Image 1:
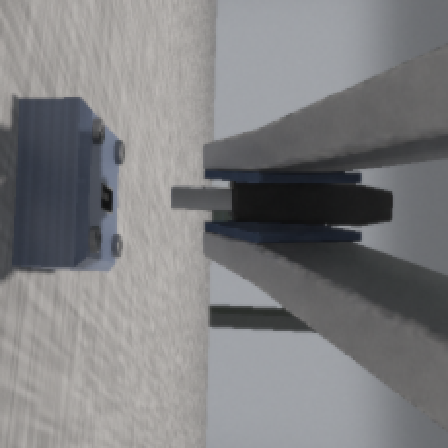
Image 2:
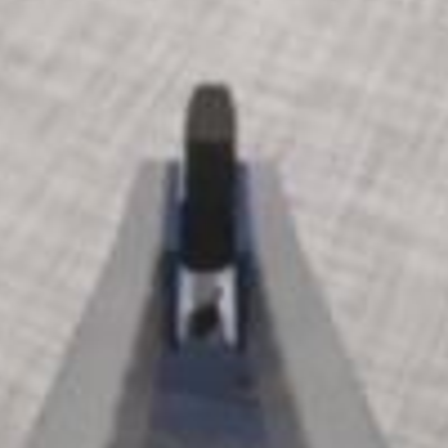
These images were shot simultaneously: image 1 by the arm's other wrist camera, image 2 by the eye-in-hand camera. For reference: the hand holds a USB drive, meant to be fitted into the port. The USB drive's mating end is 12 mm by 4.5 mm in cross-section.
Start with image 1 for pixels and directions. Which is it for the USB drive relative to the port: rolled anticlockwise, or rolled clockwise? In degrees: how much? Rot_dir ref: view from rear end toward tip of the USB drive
Anticlockwise, 9°
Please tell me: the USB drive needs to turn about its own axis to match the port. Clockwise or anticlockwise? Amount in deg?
Clockwise, 9°
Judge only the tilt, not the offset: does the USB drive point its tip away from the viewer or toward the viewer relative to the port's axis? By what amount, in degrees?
Toward, 5°
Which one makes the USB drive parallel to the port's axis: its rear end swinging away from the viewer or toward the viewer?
Toward
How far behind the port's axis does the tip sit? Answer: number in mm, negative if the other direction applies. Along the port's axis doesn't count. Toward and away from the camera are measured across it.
0
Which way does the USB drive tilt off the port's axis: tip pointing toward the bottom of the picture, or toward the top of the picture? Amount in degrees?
Up, 2°
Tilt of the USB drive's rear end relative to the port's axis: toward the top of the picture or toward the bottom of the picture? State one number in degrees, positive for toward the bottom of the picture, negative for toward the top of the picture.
2
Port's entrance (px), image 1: (107, 199)
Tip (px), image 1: (171, 196)
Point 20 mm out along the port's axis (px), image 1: (203, 200)
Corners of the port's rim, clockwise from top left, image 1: (101, 183), (112, 190), (112, 214), (101, 208)
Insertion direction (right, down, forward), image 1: [-0.97, 0.00, 0.23]
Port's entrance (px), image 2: (207, 311)
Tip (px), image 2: (203, 275)
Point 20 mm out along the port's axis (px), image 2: (207, 256)
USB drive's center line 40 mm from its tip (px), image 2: (211, 120)
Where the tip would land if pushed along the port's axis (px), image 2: (203, 311)
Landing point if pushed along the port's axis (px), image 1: (107, 195)
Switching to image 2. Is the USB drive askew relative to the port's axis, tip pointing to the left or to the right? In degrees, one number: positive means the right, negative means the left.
-2
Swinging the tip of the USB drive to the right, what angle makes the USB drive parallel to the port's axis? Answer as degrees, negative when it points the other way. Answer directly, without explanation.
2
